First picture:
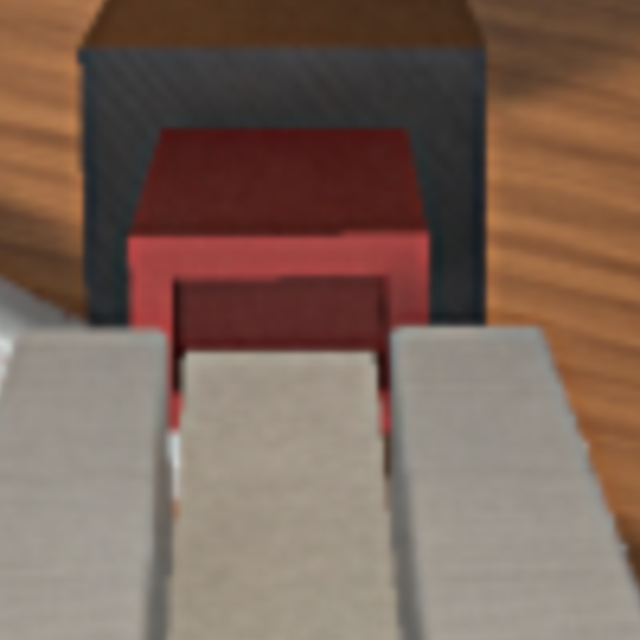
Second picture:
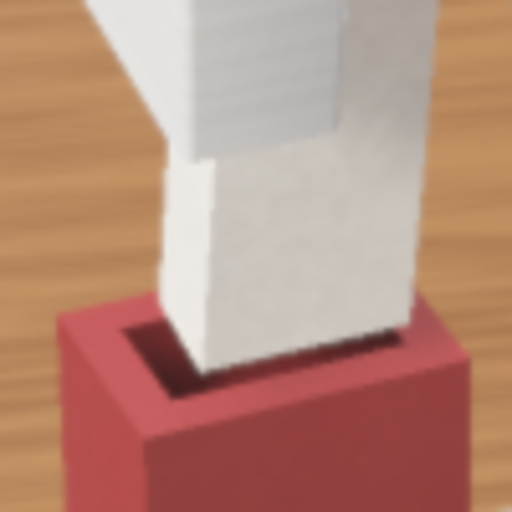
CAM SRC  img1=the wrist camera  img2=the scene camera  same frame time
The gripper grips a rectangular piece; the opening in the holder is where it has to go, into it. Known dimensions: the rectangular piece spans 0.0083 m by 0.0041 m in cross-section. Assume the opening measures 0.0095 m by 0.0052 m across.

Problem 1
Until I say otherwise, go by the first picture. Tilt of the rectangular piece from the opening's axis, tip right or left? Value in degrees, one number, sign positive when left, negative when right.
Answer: 1
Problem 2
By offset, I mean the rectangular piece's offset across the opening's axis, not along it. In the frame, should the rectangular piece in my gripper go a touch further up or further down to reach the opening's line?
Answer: up
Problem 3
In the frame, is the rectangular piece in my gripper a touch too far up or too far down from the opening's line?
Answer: down
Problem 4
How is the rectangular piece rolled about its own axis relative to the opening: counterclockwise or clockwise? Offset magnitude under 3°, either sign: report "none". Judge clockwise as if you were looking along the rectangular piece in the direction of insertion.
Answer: none
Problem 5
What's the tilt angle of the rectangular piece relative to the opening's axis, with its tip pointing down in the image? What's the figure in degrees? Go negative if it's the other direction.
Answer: -9
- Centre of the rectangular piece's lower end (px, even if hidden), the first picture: [280, 390]
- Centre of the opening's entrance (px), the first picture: [279, 334]
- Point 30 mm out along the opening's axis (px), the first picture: [272, 501]
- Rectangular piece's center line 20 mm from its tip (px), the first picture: [282, 577]
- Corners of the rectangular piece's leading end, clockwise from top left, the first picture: [196, 359], [363, 357], [363, 421], [197, 423]
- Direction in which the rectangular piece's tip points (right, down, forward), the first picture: [-0.03, -0.43, 0.90]
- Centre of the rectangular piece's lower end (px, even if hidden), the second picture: [284, 322]
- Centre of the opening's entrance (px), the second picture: [263, 336]
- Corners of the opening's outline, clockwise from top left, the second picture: [119, 328], [352, 273], [406, 344], [171, 401]
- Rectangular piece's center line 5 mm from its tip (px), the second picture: [291, 221]
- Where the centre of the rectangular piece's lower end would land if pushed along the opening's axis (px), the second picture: [285, 365]
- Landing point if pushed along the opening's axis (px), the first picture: [280, 381]
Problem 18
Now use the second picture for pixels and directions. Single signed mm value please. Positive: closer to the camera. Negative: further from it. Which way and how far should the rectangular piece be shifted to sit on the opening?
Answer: -1.9
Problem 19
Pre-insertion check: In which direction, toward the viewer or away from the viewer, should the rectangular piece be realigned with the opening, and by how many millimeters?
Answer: Away from the viewer, 1.9 mm
